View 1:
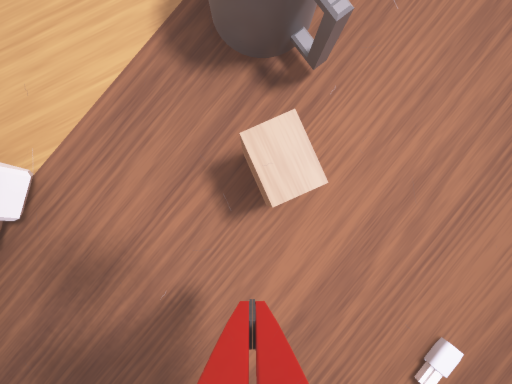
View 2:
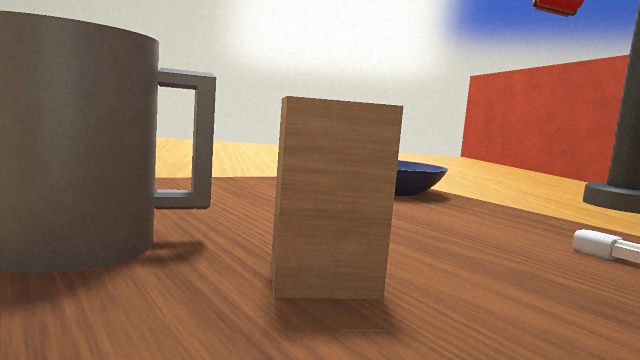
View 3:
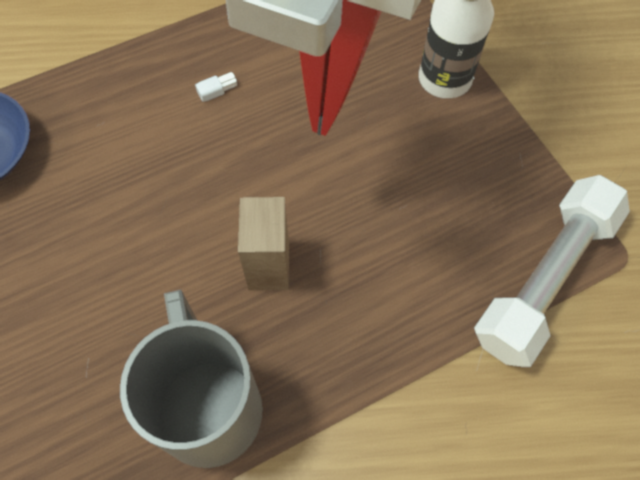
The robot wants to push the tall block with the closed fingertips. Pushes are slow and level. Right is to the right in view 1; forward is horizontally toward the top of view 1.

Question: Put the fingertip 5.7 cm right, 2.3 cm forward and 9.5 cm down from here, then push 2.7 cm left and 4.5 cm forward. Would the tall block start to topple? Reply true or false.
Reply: false
